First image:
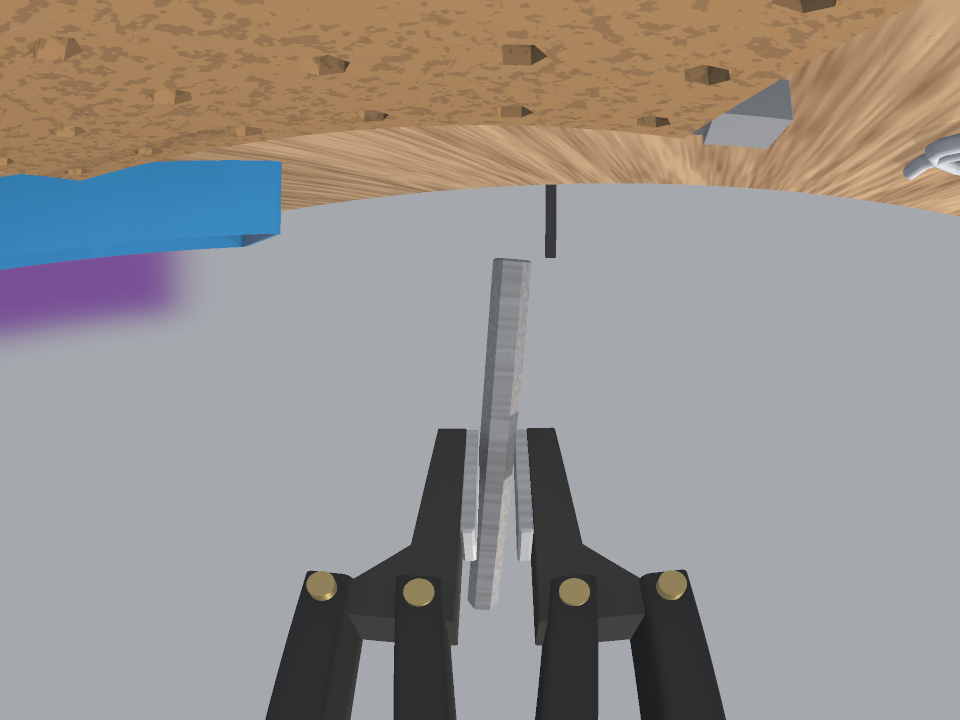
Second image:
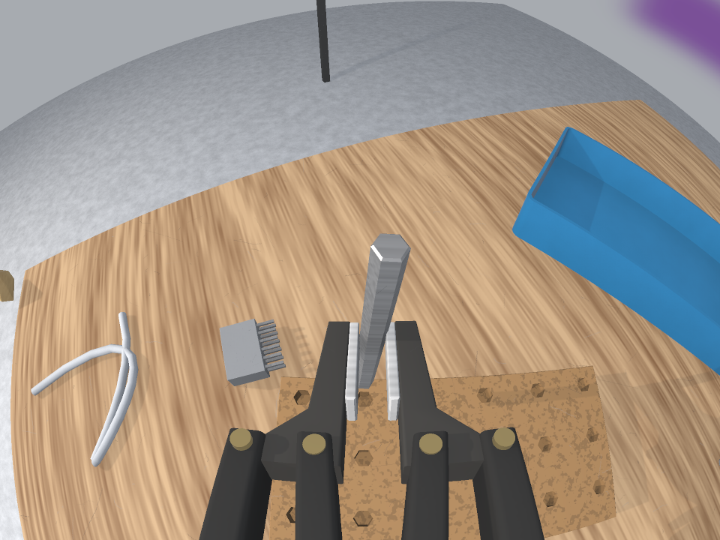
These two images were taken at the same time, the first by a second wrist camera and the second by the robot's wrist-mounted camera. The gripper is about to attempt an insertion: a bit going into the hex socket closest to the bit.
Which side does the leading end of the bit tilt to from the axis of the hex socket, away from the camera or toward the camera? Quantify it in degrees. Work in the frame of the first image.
0 degrees
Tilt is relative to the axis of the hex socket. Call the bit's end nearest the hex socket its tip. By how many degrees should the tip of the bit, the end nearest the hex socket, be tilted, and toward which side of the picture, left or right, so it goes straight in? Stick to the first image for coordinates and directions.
3° to the left
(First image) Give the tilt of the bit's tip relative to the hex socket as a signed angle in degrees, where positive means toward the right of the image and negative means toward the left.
+3°
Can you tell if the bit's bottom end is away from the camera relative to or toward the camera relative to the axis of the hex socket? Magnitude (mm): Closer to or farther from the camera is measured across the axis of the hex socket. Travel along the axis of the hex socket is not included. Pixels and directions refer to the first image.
toward, 0.2 mm
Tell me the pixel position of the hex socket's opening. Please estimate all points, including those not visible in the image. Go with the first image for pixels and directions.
(511, 112)
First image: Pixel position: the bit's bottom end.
(512, 258)
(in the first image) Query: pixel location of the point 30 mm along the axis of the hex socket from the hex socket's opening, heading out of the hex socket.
(510, 260)
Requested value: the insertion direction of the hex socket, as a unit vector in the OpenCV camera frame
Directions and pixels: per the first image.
[0.01, -0.98, -0.20]
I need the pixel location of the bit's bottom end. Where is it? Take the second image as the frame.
(363, 380)
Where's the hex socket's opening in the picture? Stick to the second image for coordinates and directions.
(364, 399)
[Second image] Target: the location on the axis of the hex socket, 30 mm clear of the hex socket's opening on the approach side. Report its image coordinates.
(364, 380)
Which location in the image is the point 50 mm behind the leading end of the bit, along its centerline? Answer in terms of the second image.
(375, 322)
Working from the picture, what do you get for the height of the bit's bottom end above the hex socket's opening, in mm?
29.6 mm
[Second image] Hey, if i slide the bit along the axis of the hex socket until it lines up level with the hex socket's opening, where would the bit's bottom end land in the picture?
(363, 399)
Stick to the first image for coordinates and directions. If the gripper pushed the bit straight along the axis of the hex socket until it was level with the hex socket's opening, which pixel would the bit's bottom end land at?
(513, 111)
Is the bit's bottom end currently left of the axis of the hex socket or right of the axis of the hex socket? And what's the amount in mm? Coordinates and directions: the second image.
left, 0.3 mm
